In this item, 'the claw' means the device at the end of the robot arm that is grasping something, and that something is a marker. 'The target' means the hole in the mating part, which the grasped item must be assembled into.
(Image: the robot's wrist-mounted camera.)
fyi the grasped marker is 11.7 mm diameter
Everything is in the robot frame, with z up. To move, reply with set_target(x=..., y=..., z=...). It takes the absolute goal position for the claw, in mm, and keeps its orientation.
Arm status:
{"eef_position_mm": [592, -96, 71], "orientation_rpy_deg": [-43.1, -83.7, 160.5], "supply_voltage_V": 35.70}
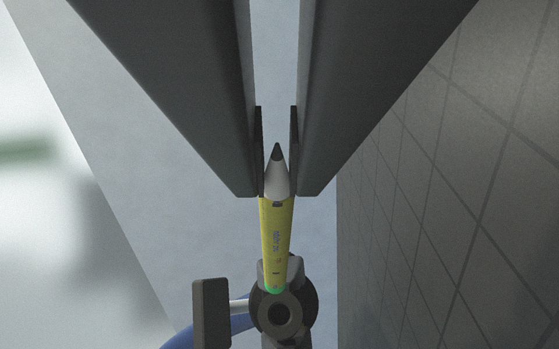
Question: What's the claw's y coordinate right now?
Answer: -96
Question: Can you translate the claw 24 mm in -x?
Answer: set_target(x=568, y=-96, z=71)
